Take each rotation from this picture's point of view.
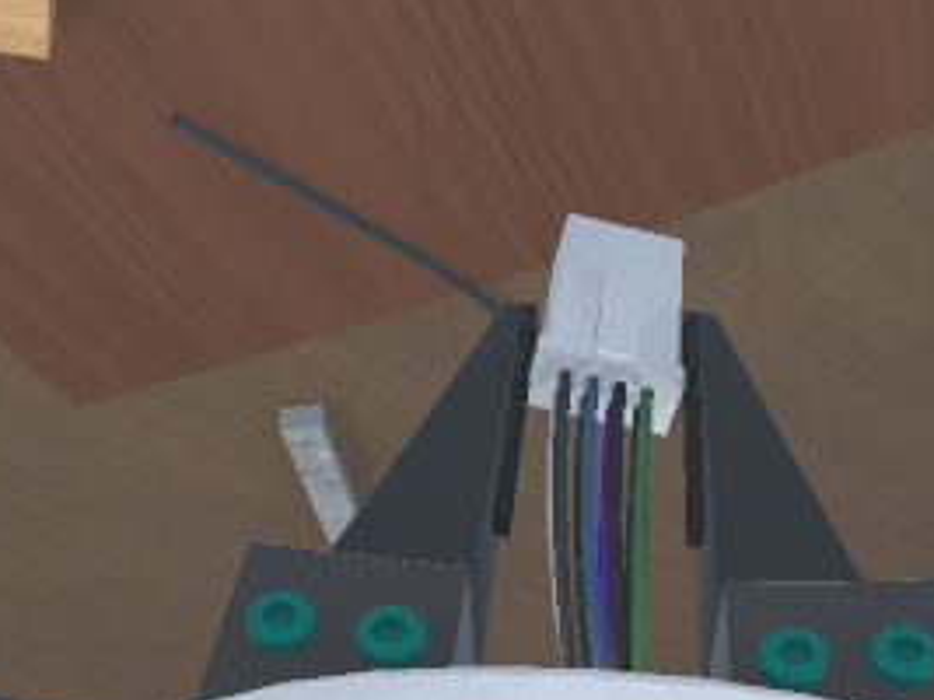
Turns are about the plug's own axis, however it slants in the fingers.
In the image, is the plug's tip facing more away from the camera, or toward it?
away
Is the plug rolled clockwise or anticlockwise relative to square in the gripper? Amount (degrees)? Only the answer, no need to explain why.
clockwise, 12°
